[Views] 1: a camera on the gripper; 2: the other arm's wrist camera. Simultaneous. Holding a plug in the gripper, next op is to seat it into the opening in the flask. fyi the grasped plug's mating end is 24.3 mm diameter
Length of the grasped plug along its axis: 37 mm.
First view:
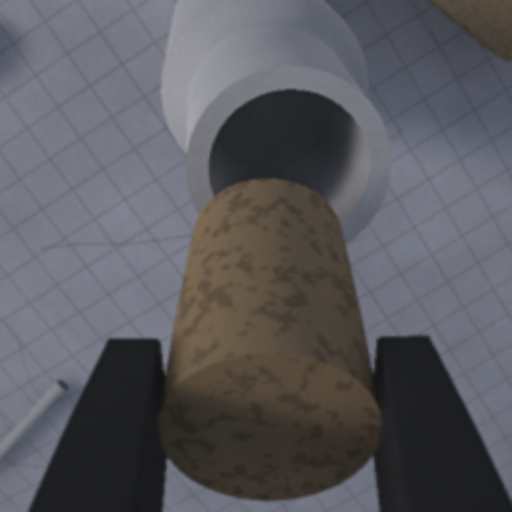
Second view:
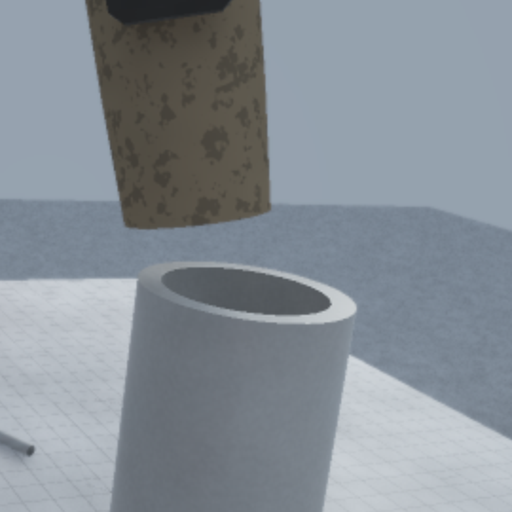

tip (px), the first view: [267, 241]
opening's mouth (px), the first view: [289, 168]
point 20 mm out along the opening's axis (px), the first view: [304, 214]
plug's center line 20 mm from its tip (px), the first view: [268, 333]
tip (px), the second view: [196, 217]
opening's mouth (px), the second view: [245, 289]
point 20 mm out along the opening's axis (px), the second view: [264, 155]
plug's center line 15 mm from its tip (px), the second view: [185, 117]
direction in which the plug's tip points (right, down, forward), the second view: [0.13, 0.99, 0.10]
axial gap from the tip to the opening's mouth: 0.0091 m
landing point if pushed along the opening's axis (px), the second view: [189, 275]
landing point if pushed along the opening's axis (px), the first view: [263, 219]
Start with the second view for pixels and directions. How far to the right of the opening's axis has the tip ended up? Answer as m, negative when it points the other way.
-0.0084
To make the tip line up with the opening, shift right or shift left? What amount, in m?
0.0084 m right
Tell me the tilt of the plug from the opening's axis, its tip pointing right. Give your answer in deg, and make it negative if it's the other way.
14
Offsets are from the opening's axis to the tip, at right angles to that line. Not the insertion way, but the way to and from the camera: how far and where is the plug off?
3.8 mm too far from the camera
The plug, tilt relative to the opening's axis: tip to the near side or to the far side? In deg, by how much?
3° to the near side
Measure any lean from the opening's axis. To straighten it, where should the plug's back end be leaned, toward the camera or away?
It should be leaned toward the camera.
